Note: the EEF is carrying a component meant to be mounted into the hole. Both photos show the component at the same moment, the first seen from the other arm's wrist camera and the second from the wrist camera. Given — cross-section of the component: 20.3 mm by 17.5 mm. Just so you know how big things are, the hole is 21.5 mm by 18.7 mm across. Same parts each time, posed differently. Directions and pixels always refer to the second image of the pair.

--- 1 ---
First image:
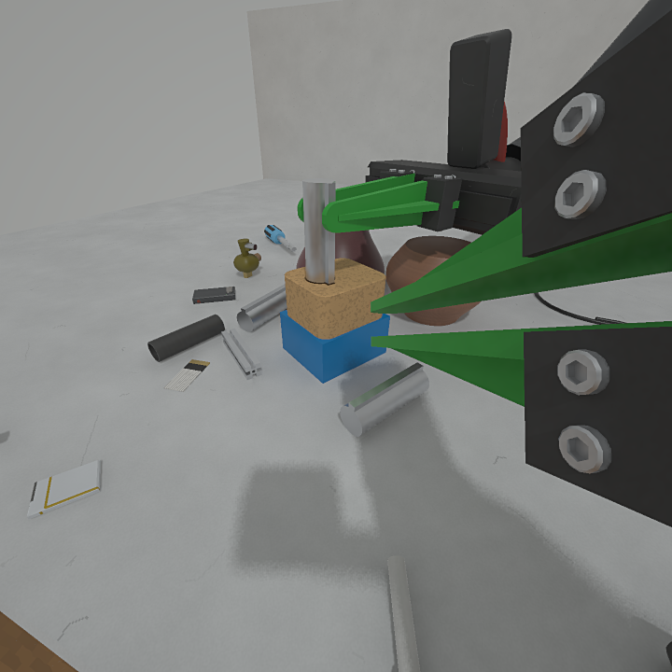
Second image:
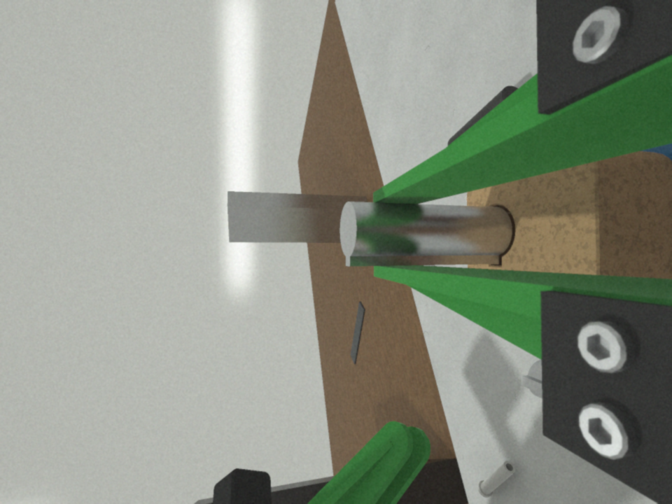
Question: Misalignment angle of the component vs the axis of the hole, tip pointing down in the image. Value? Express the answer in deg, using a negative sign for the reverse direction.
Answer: 0.0

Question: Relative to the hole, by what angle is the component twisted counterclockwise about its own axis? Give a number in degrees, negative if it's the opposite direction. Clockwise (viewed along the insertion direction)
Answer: 0.0

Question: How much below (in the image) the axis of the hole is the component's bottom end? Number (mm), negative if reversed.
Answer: 0

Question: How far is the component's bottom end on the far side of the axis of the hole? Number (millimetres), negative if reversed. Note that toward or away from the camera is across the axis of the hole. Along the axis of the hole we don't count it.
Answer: 0

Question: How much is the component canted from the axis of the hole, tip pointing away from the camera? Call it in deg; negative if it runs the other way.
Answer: 0.0
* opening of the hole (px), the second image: [494, 231]
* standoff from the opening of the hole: 0 mm

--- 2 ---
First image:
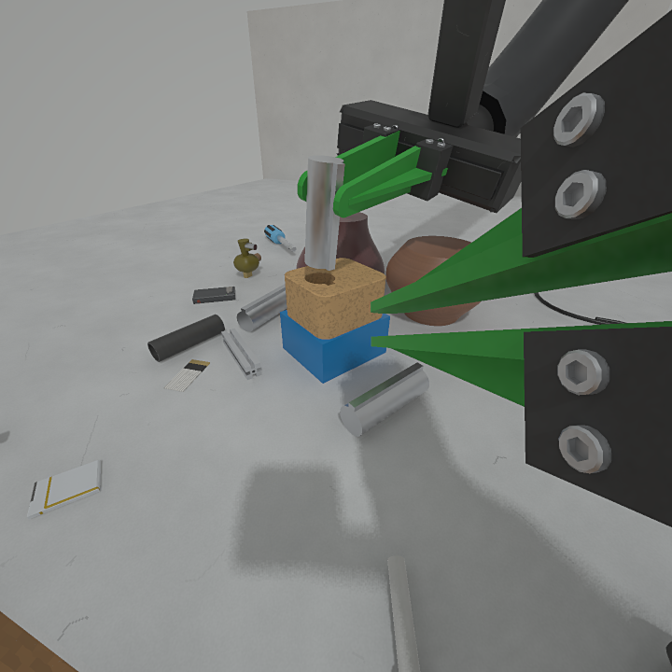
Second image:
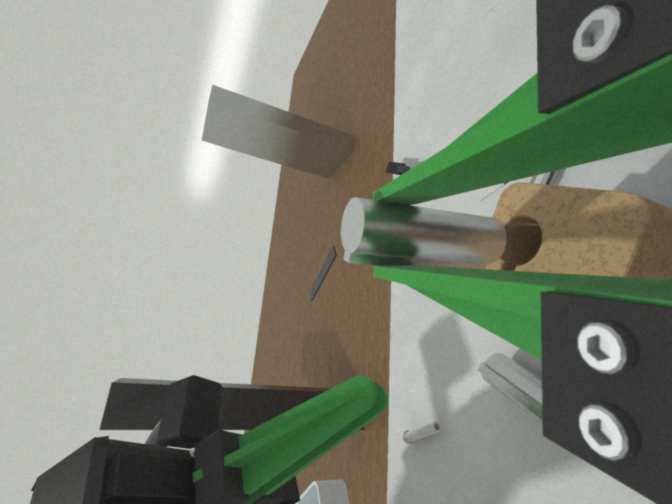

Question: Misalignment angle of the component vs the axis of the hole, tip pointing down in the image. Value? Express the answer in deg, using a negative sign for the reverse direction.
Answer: -7.0

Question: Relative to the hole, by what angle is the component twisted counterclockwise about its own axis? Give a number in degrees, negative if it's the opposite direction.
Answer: 2.0

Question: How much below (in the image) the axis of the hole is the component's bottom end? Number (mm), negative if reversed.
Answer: 3

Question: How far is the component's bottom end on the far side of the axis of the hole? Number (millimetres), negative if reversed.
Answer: 3

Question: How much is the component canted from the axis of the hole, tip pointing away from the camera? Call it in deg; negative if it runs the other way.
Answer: 0.0
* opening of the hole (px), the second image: [517, 240]
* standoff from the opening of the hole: 11 mm
